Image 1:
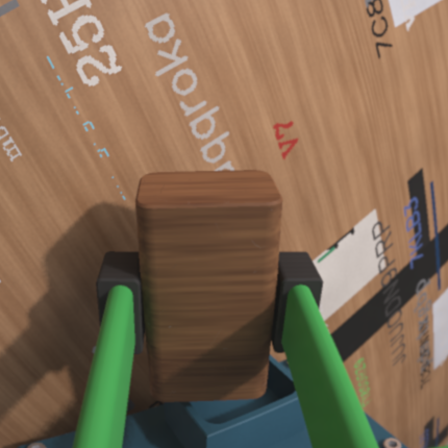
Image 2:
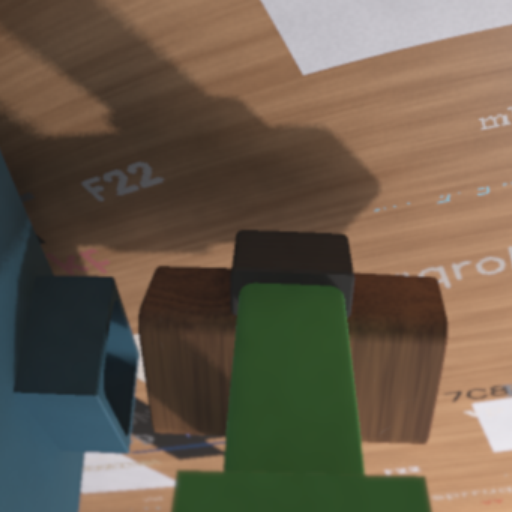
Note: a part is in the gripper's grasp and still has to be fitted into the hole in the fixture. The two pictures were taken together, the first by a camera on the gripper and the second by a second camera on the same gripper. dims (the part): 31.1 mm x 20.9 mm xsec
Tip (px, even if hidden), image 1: (207, 375)
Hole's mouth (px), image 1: (238, 387)
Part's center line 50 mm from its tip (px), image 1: (207, 212)
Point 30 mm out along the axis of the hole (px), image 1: (246, 302)
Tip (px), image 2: (155, 350)
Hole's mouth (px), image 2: (121, 371)
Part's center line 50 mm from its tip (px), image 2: (401, 360)
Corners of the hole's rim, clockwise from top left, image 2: (115, 291), (137, 357), (128, 442), (101, 389)
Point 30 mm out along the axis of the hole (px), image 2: (257, 376)
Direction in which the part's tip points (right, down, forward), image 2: [-1.00, -0.04, 0.01]
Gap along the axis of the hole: 8.9 mm
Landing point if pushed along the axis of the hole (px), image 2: (112, 349)
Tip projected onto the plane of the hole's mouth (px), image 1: (206, 398)

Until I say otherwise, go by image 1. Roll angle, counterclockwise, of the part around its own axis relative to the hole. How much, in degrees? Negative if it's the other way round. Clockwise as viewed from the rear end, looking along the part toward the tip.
-27

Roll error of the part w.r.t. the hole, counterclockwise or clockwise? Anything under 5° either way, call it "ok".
Clockwise

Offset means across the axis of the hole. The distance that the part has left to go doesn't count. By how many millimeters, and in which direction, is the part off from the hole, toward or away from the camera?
6.0 mm toward the camera

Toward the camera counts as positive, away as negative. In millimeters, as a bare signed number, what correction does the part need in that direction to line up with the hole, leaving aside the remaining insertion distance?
-6.0

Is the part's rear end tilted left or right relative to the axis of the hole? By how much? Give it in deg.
Left, 1°

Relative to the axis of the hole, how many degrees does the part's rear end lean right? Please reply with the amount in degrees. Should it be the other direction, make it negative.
-1

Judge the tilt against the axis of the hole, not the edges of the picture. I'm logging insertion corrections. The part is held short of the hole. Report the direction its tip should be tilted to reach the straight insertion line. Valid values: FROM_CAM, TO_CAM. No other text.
TO_CAM

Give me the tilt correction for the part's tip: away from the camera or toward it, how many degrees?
Toward the camera, 3°

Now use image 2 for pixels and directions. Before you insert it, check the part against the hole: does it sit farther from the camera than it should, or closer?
Closer

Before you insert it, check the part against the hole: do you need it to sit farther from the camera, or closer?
Farther

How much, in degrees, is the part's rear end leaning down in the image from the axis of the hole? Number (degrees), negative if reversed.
1
